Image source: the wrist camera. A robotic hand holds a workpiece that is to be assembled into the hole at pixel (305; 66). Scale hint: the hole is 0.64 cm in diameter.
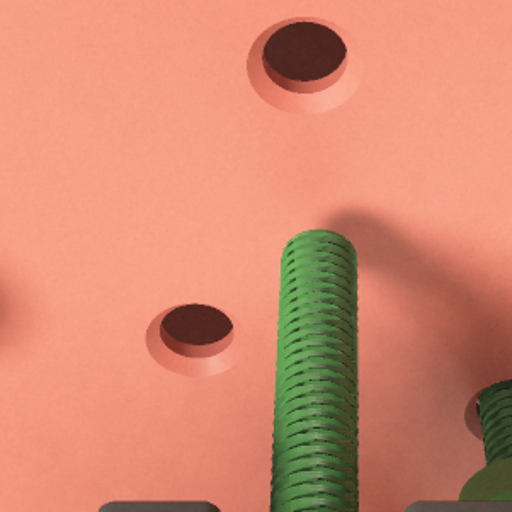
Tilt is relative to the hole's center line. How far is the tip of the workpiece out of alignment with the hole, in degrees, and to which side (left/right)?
1.6 degrees, right
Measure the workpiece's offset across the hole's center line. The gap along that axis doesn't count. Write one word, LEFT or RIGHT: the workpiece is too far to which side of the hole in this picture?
RIGHT
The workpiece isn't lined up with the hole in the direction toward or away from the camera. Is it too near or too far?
Too far
